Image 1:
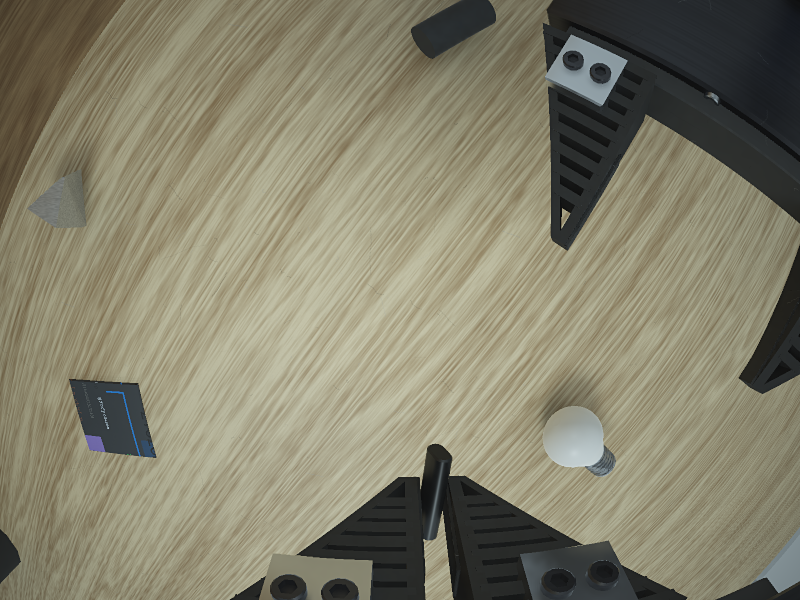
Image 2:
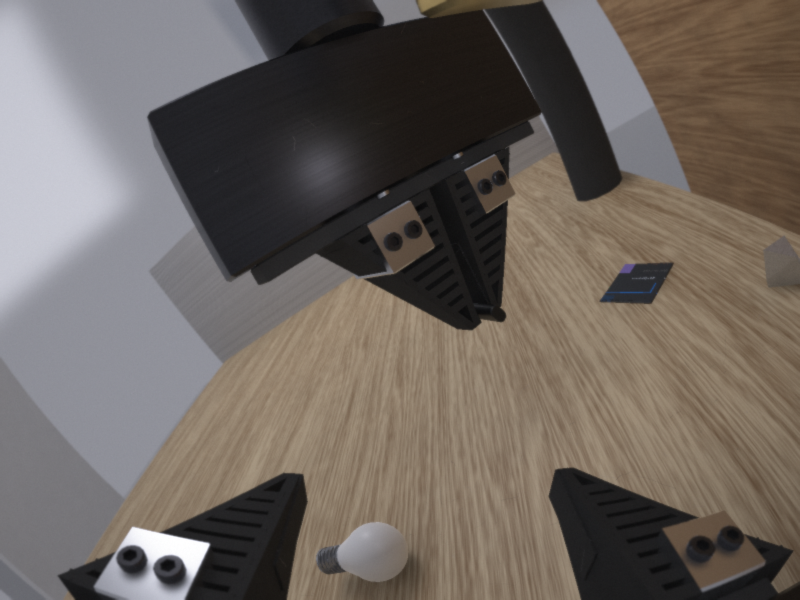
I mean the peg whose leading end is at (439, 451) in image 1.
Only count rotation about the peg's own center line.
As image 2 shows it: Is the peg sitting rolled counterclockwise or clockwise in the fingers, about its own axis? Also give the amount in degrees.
counterclockwise, 24.7°

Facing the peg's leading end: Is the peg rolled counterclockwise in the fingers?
yes

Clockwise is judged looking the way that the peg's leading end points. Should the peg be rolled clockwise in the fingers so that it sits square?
no

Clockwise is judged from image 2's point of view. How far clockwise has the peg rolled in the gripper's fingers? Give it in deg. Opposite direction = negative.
-24.7
